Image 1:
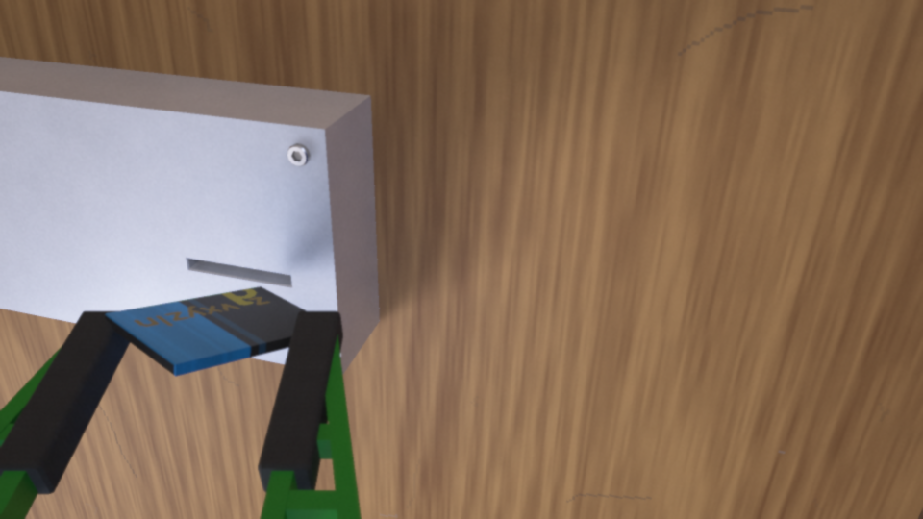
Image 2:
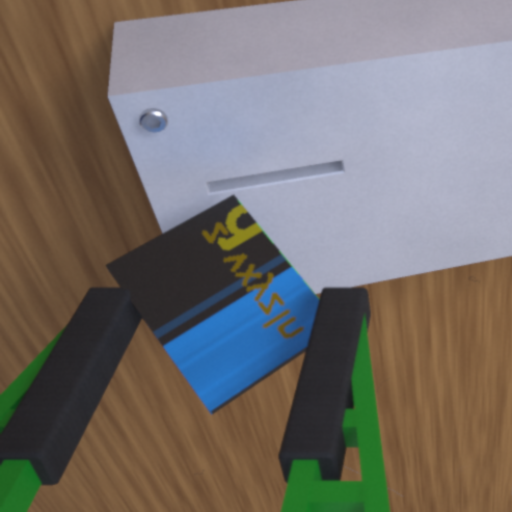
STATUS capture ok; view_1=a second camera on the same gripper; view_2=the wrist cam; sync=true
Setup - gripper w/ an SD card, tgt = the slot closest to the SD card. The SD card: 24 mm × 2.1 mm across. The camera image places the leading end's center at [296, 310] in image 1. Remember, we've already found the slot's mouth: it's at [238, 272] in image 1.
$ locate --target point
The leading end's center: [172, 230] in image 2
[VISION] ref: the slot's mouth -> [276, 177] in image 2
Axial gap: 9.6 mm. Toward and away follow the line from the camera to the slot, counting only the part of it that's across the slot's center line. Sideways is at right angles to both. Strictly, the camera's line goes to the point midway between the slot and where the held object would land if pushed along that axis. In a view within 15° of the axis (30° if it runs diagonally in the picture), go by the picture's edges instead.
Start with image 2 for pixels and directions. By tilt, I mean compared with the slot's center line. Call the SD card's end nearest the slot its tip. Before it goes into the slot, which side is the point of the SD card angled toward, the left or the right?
It's angled toward the left.

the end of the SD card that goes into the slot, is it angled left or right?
left

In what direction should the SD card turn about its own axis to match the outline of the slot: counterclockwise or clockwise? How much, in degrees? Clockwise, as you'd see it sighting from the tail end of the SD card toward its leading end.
0.0°

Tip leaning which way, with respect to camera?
Toward the camera.

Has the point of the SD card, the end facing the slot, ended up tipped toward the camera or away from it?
Toward the camera
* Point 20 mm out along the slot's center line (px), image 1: [183, 322]
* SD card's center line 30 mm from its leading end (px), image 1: [149, 340]
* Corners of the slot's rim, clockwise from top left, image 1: [187, 258], [290, 275], [291, 286], [189, 269]
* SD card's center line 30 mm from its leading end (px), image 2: [270, 358]
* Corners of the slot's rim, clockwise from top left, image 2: [206, 183], [341, 161], [343, 171], [209, 193]
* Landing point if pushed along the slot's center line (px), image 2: [172, 194]
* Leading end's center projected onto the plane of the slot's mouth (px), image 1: [317, 286]

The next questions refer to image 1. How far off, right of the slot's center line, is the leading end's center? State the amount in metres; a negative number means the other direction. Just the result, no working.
0.0137
